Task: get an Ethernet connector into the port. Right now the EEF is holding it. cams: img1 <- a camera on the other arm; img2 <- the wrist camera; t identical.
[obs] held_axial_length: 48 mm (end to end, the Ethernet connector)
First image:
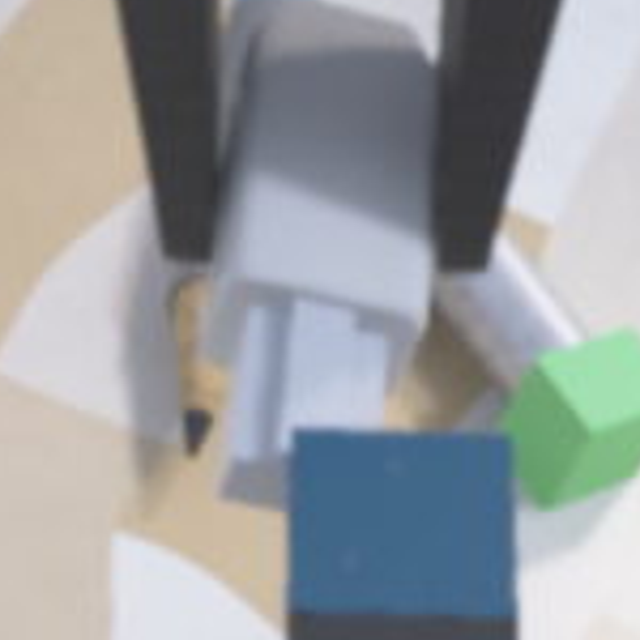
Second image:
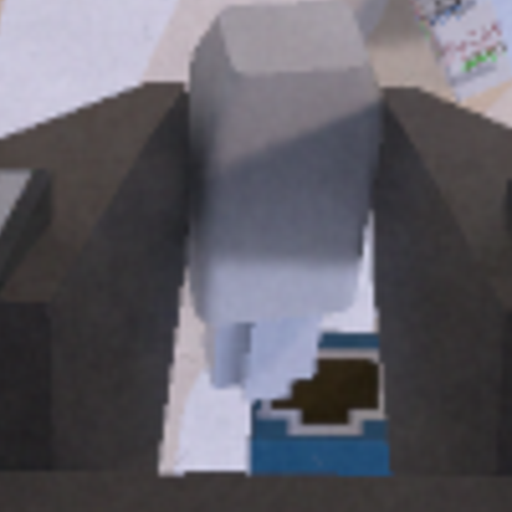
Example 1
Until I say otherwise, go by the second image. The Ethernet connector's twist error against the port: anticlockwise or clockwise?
The twist error is anticlockwise.
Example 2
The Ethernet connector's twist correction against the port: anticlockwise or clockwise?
The twist correction is clockwise.
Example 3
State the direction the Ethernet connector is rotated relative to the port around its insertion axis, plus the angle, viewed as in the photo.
counterclockwise, 12°
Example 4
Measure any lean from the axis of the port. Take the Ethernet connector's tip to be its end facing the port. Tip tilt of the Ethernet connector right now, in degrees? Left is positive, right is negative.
+4°
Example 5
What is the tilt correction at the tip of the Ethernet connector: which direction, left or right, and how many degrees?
Right, 4°
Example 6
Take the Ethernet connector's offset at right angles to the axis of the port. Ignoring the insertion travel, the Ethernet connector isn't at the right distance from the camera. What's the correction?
Bring it closer to the camera.
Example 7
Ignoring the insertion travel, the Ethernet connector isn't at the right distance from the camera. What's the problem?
It's too far from the camera.
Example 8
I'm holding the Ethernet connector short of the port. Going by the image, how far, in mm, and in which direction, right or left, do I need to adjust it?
8 mm, right
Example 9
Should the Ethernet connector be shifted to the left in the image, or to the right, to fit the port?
It should be shifted to the right.
